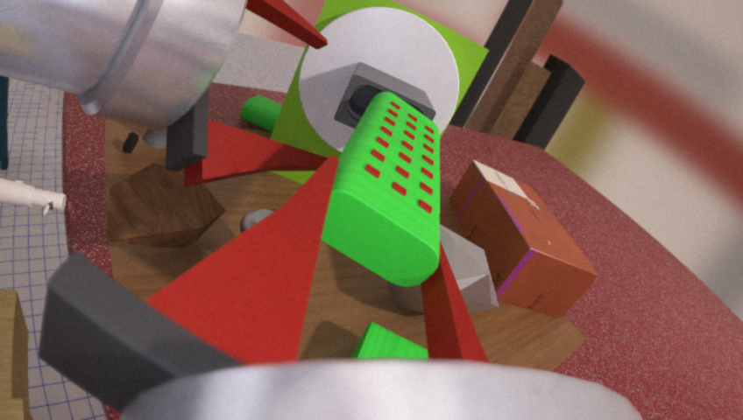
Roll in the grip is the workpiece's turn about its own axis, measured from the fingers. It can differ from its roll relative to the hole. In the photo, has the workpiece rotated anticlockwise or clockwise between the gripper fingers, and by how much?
It has rotated 8° anticlockwise between the fingers.
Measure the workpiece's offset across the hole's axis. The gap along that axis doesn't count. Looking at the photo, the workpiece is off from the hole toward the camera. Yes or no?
No
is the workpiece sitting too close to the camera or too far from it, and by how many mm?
too far from the camera, 3 mm
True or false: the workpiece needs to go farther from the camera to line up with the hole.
False
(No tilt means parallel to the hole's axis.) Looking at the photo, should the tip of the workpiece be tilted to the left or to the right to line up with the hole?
To the left.
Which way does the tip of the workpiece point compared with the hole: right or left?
Right
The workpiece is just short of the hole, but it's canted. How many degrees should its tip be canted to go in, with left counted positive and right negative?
+8°
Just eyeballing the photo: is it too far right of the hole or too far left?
It's too far right.
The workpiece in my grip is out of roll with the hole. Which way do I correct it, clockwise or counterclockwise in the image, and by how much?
Counterclockwise, by 9°.
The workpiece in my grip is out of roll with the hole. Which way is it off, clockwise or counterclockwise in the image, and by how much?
Clockwise, by 9°.
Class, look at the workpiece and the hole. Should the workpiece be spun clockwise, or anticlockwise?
anticlockwise
